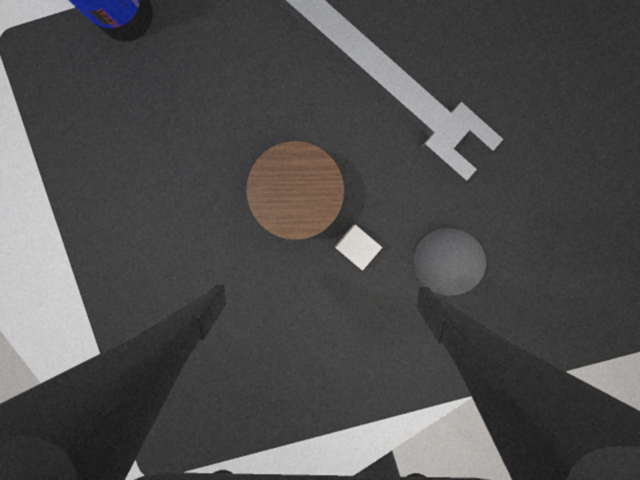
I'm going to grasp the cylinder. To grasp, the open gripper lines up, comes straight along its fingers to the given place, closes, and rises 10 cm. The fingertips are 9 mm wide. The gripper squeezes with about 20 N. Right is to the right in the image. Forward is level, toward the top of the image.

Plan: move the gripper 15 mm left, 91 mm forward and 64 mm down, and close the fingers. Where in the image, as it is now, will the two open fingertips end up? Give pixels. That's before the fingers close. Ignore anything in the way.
(233, 147) and (367, 148)

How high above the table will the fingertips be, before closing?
18 mm

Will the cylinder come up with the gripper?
No.
